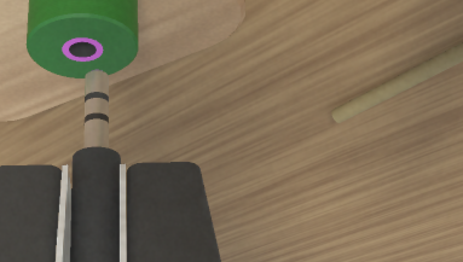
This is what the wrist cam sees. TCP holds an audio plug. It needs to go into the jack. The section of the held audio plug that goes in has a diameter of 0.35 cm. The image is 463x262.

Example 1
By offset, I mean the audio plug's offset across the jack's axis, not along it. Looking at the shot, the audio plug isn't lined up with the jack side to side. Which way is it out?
Right
